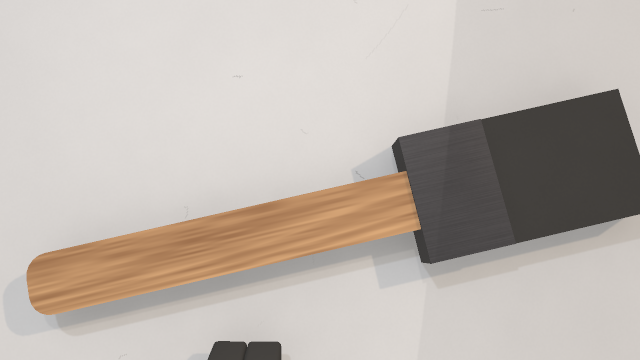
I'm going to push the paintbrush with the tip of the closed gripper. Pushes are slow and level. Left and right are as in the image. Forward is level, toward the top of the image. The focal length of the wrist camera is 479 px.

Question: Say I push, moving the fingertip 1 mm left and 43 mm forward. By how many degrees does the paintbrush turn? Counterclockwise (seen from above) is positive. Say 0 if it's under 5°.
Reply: -13
